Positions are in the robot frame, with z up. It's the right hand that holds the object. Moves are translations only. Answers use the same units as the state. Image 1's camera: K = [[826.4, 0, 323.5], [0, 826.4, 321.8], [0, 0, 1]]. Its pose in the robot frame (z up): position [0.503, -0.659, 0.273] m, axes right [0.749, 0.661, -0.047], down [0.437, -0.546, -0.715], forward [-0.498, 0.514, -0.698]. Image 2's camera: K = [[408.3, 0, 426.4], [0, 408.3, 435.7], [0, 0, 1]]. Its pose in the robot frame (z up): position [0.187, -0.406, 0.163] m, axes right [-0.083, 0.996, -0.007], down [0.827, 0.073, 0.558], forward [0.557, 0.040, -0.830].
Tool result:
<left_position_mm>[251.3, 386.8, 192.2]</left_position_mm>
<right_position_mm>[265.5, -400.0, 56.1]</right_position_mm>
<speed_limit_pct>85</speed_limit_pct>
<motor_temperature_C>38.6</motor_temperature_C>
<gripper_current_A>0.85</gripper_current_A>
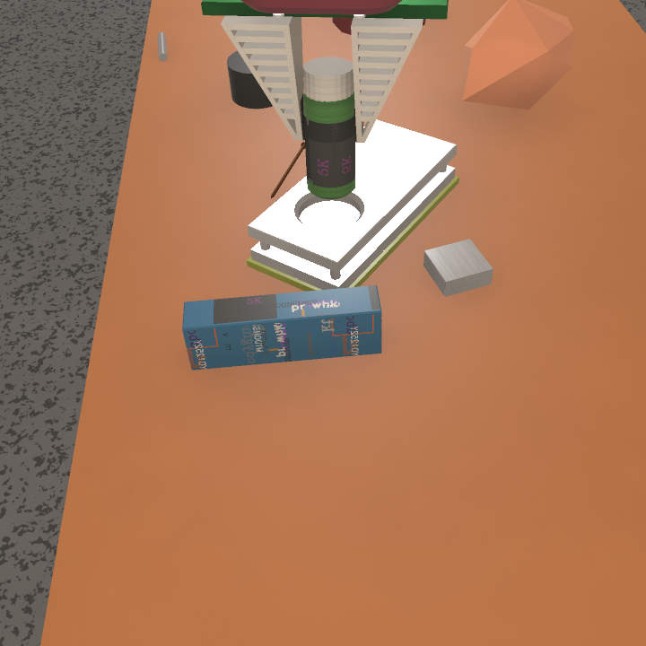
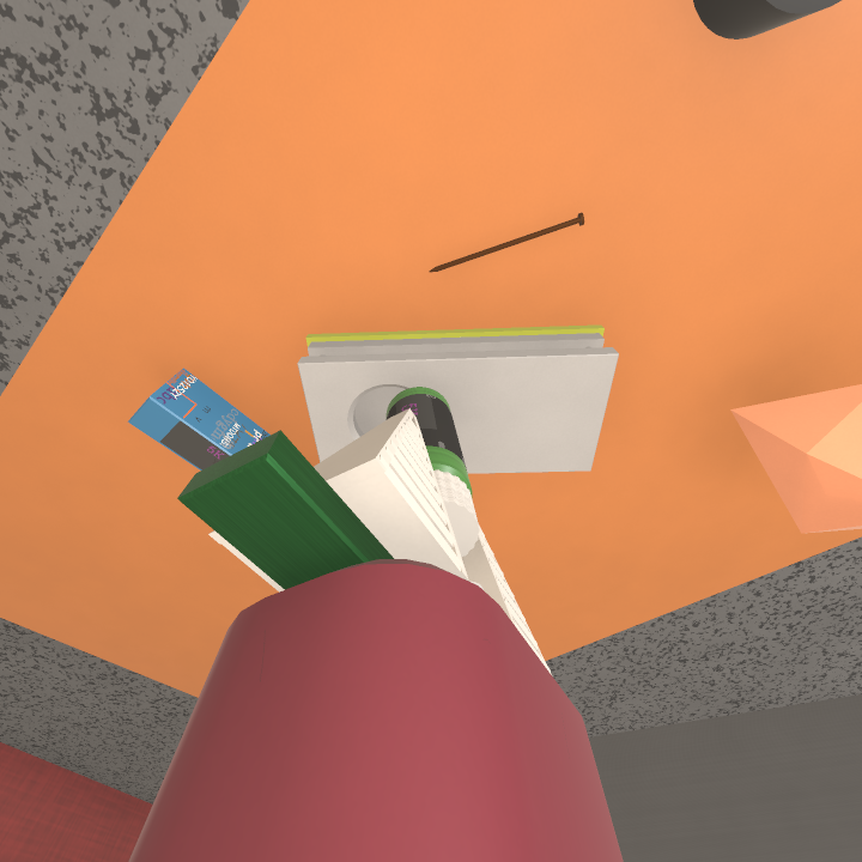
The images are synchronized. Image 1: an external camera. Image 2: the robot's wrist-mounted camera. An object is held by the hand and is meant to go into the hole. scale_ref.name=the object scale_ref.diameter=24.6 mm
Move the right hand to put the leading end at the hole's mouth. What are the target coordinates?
[272.8, -410.2, 53.2]
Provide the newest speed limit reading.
85%
